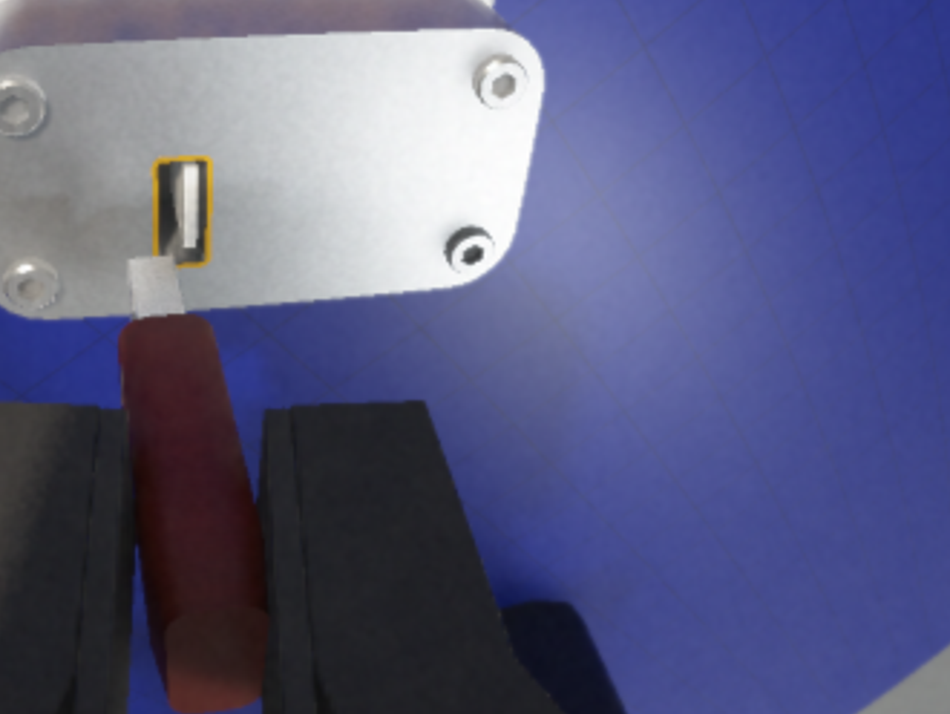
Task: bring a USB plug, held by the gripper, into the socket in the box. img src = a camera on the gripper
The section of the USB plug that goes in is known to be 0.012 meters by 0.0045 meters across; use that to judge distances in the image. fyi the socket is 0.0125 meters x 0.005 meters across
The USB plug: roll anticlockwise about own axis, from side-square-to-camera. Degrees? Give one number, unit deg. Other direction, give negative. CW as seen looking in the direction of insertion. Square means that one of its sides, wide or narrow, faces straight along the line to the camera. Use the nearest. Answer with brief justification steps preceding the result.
Across its tip, its midline runs from [129, 306] to [175, 302]
Square to the camera, that would run from [130, 308] to [175, 300]
So it's rolled about 6° clockwise
Final answer: -6
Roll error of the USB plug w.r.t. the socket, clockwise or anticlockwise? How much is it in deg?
1° anticlockwise
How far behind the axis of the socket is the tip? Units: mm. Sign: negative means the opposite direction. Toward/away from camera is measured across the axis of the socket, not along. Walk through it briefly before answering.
Tip at [152, 304], socket at [182, 214]
Gap along the axis ≈ 6.3 mm
Pushed straight in, it lands at [146, 266]
Its miss has a component of 45.2 px away from the viewer
Scale that way ≈ 7.94 px/mm
Offset = 45.2 / 7.94 = 5.7 mm
Final answer: 5.7
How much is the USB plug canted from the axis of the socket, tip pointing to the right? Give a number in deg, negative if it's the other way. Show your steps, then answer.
Tip at [152, 304]
30 mm back along its center line: [195, 548]
If it were straight, that would be at [191, 548]
The difference has a component of 3.6 px to the right
At about 13.31 px/mm, that's 3.6 / 13.31 = 0.3 mm
Its back end leans asin(0.3 / 30) = 1° that way, so its tip points to the left
Final answer: -1
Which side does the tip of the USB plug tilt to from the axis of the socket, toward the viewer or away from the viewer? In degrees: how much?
0°
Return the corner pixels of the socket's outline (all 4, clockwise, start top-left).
[157, 162], [207, 159], [205, 262], [158, 265]
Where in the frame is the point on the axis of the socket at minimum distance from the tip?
[190, 250]
